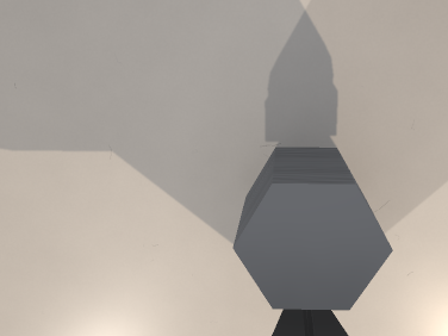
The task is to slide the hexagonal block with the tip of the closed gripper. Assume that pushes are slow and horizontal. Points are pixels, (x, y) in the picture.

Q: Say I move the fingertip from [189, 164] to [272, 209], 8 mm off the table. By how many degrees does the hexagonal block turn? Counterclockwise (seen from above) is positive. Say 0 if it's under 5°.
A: 30
